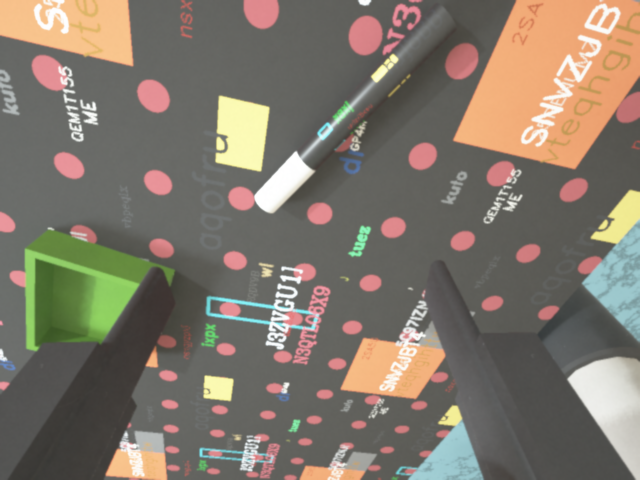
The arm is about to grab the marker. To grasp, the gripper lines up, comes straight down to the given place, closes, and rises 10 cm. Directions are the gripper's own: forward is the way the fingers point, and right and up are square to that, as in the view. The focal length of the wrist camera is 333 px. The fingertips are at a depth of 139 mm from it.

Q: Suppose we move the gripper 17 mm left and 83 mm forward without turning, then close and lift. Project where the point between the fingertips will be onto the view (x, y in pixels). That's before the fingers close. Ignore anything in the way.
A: (276, 195)

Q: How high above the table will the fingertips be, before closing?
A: 14 mm

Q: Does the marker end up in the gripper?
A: No.

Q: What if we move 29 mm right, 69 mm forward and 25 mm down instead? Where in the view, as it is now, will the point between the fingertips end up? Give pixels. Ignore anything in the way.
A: (351, 239)

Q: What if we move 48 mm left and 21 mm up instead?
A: (168, 246)

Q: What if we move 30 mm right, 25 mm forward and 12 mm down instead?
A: (361, 267)

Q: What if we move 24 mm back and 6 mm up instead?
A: (294, 318)
